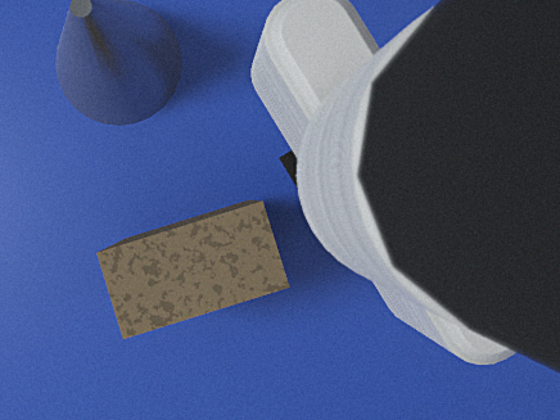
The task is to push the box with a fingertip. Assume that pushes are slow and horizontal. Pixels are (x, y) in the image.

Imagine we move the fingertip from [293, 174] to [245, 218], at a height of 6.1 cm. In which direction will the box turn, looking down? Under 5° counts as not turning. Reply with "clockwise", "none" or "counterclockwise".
none
